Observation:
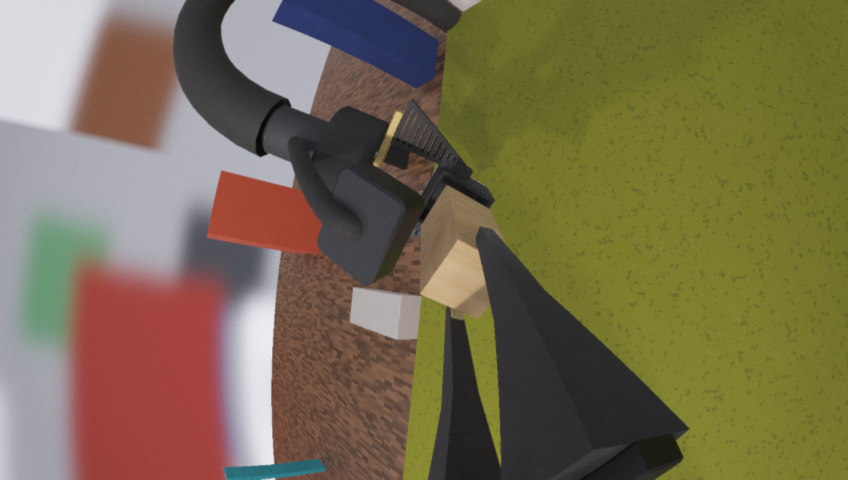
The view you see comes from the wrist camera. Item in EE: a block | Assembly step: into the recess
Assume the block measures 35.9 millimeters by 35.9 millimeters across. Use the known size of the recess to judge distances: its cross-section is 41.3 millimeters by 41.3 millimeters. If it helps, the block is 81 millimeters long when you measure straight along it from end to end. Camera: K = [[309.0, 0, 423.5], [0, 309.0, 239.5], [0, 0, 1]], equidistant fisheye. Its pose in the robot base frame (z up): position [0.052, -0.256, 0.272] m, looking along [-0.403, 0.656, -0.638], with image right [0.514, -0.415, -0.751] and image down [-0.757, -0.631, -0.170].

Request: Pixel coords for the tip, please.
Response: (455, 217)
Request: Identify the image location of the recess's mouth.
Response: (453, 210)
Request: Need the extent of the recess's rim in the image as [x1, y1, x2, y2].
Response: [418, 176, 489, 242]
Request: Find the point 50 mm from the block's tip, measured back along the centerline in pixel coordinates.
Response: (462, 252)
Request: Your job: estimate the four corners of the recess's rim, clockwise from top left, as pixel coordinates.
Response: (445, 176), (489, 202), (461, 242), (418, 219)
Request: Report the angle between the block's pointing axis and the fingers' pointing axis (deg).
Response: 0.0 degrees
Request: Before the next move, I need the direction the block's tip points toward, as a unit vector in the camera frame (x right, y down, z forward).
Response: [0.00, -0.47, 0.88]
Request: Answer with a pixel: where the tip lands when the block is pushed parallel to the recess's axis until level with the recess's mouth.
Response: (452, 205)
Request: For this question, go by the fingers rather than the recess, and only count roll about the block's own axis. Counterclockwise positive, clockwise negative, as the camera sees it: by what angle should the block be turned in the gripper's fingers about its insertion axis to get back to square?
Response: 13.7°
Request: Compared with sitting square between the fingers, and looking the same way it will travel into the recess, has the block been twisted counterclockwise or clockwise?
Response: clockwise
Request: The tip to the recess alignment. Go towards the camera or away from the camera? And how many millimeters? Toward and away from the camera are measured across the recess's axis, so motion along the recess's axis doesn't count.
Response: away, 4.3 mm
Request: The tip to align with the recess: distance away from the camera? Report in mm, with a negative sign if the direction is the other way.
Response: 4.3
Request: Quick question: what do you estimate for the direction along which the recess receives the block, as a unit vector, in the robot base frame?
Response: [0.00, 0.88, -0.48]
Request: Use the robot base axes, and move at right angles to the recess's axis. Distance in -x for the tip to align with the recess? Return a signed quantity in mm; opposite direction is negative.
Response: 2.9
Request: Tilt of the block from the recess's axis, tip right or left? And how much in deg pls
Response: 0.0 degrees
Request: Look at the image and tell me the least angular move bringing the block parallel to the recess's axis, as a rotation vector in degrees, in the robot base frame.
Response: [0, 0, 0]
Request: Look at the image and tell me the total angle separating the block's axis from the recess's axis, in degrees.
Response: 0.0 degrees
